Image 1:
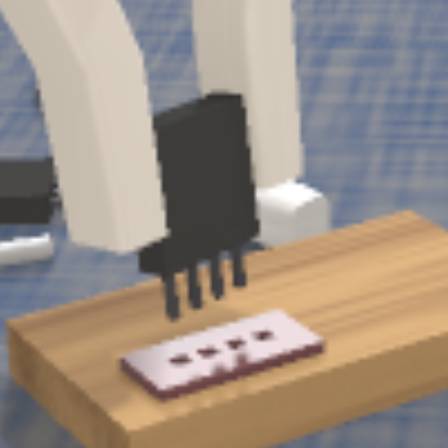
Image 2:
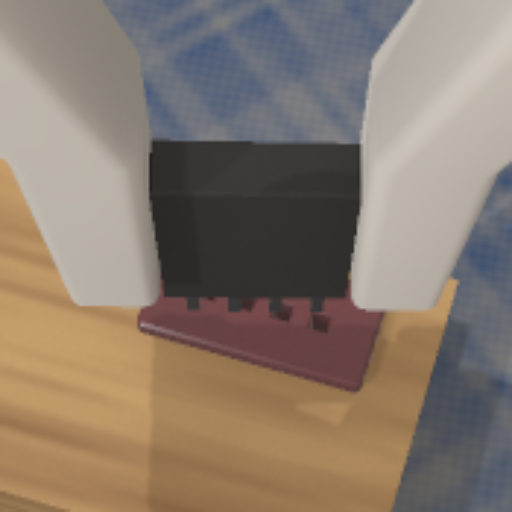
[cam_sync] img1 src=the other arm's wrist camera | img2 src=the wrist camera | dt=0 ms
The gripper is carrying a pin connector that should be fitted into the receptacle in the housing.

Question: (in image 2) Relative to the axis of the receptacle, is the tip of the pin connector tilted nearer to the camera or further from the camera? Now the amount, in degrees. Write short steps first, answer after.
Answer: Tip at (255, 305)
30 mm back along its center line: (255, 179)
If it were straight, that would be at (256, 153)
The difference has a component of 24.8 px nearer to the camera
At about 8.25 px/mm, that's 24.8 / 8.25 = 3.0 mm
Its back end leans asin(3.0 / 30) = 6° that way, so its tip points further from the camera
Answer: 6° further

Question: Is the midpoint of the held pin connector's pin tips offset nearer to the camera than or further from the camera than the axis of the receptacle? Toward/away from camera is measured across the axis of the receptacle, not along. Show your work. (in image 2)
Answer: Image 2: tip at (255, 305), receptacle at (264, 305)
Image 1: tip at (207, 302), receptacle at (222, 347)
Let g be the gap along the axis, d the offset away from image 2's camera, and s the offset to the right in image 2
s ≈ -1.1 mm
In image 2 it looks -0.1 mm out along the axis: 0.51 g + 0.86 d + 0.01 s = -0.1
In image 1 it looks 7.4 mm out along the axis: 0.9 g - 0.32 d - 0.31 s = 7.4
Solving: g = 6.4 mm, d = -3.9 mm
Answer: nearer

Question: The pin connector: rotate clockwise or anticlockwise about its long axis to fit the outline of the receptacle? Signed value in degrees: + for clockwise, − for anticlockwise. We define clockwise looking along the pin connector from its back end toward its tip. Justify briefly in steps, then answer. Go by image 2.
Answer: Across its tip, its midline runs from (187, 304) to (322, 306)
Matched to the receptacle, that would run from (191, 286) to (319, 324)
So it's rolled about 17° anticlockwise
Answer: +17
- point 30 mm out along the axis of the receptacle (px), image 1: (212, 174)
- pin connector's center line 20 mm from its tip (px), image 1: (192, 185)
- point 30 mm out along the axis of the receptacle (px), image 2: (266, 161)
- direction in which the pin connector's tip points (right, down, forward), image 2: [-0.04, 0.24, 0.97]
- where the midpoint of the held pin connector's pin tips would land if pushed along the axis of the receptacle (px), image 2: (255, 331)
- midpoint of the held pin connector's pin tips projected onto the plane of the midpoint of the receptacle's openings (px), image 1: (210, 338)

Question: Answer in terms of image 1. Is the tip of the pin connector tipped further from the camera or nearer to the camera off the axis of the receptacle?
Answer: nearer
